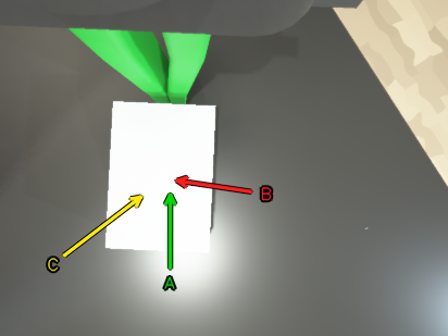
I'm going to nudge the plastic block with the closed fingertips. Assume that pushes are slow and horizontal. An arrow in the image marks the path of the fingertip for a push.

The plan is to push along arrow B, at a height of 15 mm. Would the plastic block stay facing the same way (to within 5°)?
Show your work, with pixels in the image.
The push goes from [250, 191] to [177, 180].
In the image, it goes mostly left.
The center of mass is at [166, 178].
The push's line passes through the center of mass.
Pushing left, through the center of mass, slides it with almost no turn.
Answer: Yes
